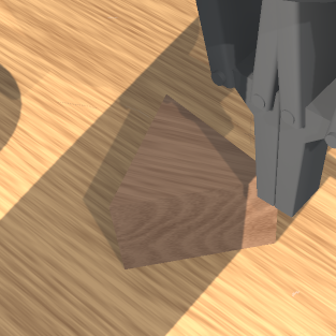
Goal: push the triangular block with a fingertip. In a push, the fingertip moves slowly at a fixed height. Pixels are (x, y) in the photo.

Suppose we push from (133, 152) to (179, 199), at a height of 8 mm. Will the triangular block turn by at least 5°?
Yes.
